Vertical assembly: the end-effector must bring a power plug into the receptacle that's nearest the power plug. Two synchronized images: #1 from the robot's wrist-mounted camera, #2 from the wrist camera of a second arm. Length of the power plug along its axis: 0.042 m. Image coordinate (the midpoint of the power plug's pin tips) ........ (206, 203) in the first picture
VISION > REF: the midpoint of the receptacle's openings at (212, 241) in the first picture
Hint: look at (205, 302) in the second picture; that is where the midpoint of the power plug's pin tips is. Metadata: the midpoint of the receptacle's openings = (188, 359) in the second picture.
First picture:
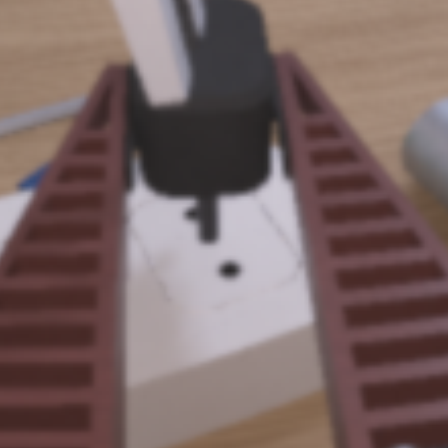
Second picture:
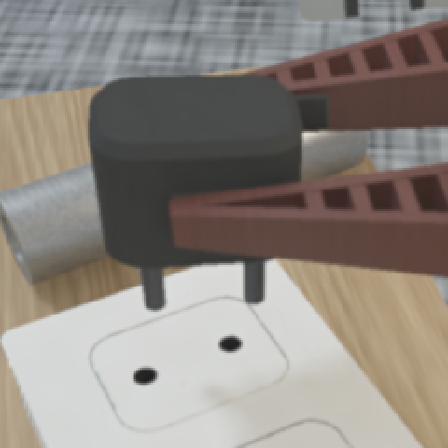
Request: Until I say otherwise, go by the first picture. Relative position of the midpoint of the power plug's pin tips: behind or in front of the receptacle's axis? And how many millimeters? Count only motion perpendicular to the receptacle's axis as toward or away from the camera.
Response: in front, 4.8 mm

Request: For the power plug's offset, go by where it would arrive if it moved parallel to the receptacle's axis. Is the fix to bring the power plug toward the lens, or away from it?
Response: Away from the lens, 4.8 mm.

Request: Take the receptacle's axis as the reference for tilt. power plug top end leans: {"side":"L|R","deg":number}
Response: {"side":"R","deg":2}

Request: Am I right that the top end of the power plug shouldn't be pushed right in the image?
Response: Yes

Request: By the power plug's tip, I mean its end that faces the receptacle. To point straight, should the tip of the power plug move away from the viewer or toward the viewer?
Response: toward

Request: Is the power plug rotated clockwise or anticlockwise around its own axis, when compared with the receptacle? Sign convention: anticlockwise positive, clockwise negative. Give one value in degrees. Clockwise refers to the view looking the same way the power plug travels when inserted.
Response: -20

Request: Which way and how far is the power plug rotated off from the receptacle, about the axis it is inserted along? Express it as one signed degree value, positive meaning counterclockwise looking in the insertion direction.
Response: -20°
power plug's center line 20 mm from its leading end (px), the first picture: (203, 131)
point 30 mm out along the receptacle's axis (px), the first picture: (204, 136)
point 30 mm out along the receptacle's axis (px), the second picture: (171, 246)
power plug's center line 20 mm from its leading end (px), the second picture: (200, 217)
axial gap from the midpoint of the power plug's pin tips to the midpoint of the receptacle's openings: 16.0 mm
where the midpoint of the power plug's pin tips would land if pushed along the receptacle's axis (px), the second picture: (212, 359)
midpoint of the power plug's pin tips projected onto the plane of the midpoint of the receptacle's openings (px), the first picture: (210, 257)
